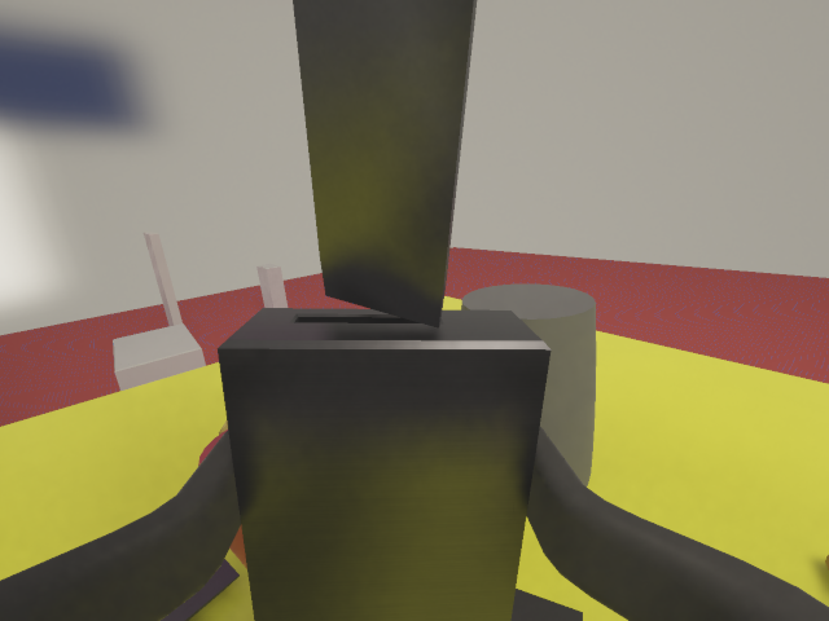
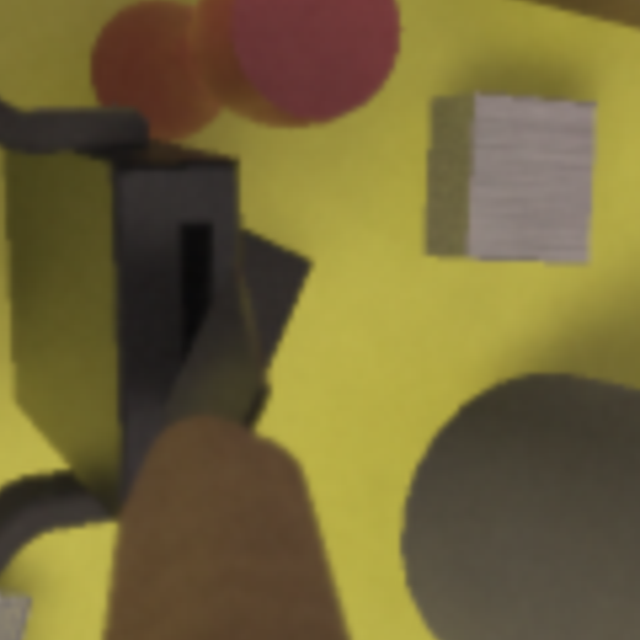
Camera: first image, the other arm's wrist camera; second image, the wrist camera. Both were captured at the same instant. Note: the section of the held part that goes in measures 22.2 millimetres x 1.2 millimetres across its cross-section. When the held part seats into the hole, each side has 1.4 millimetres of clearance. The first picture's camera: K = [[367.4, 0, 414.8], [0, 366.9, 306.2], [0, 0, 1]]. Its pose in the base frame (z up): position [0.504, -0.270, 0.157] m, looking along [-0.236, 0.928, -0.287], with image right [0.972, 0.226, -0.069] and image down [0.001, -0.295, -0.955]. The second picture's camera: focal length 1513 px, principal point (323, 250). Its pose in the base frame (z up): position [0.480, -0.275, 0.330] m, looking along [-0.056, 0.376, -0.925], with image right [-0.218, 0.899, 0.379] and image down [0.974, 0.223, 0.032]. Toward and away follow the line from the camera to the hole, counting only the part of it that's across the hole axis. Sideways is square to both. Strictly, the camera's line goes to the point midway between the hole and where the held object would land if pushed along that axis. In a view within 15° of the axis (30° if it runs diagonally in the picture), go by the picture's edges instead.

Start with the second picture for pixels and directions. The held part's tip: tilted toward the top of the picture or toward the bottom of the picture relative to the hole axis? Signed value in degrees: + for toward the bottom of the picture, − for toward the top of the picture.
-9

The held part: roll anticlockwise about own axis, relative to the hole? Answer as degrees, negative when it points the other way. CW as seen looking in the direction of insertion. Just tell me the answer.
-26

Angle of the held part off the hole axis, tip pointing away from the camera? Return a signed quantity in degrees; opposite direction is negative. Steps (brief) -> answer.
Tip at (200, 334)
50 mm back along its center line: (206, 435)
If it were straight, that would be at (347, 423)
The difference has a component of 107.2 px nearer to the camera
At about 9.01 px/mm, that's 107.2 / 9.01 = 11.9 mm
Its back end leans asin(11.9 / 50) = 14° that way, so its tip points further from the camera
Final answer: +14

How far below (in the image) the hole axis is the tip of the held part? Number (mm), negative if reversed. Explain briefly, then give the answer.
Tip at (200, 334), hole at (198, 317)
Gap along the axis ≈ 1.6 mm
Pushed straight in, it lands at (196, 332)
Its miss has a component of 13.8 px toward the bottom of the picture
Scale that way ≈ 7.54 px/mm
Offset = 13.8 / 7.54 = 1.8 mm
Final answer: +1.8

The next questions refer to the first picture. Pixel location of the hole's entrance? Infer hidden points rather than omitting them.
(368, 318)

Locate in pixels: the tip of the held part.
(380, 310)

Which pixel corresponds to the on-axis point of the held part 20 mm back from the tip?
(379, 195)

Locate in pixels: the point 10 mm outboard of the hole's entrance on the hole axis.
(368, 261)

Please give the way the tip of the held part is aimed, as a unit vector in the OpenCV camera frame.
[-0.05, 0.83, 0.55]

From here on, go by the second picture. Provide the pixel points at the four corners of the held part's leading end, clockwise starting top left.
(232, 259), (237, 261), (168, 409), (164, 407)

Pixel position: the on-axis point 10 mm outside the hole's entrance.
(221, 331)

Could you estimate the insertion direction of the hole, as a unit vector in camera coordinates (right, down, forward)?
[-0.37, -0.13, 0.92]

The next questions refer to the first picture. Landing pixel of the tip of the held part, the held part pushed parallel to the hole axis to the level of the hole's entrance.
(380, 319)
